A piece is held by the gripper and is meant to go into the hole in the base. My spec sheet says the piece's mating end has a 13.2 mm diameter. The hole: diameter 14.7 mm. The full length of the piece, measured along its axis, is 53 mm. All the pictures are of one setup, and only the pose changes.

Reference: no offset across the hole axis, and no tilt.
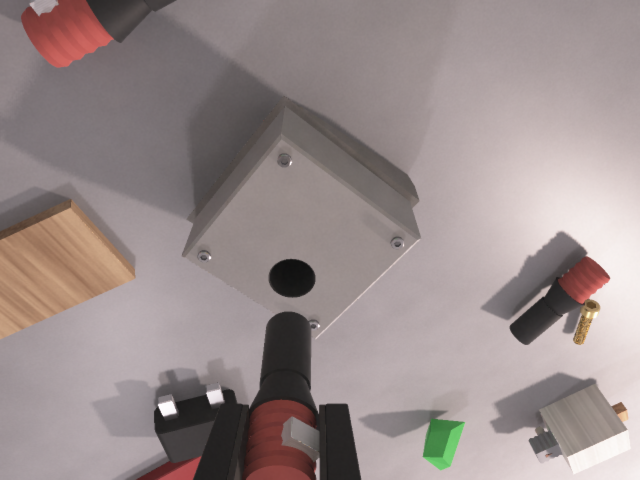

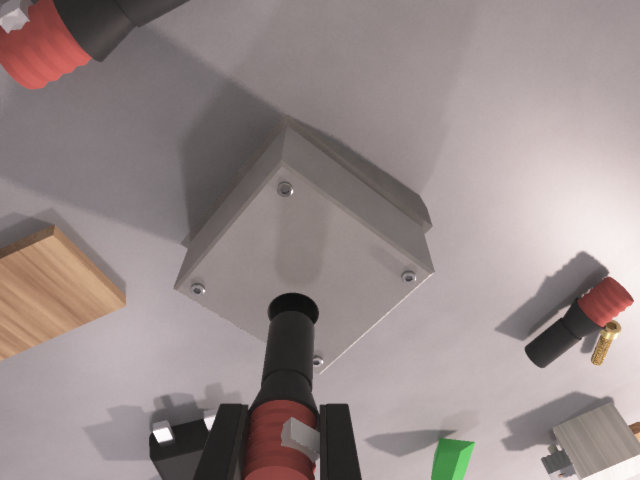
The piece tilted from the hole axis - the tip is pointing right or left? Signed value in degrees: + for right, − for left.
1
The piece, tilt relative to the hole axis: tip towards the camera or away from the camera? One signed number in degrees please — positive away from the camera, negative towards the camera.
1
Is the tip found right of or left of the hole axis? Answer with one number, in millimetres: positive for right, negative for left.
-0.1
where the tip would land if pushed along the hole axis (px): [293, 311]

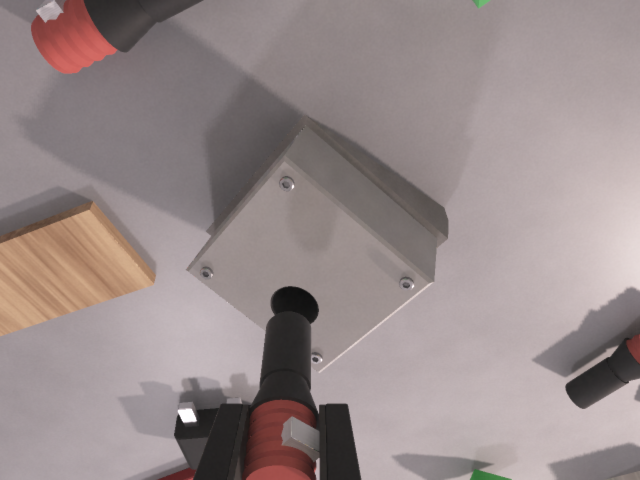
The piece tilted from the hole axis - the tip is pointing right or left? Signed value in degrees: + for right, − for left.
-12
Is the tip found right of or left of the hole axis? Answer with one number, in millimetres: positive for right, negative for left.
0.9
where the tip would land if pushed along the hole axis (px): [299, 303]
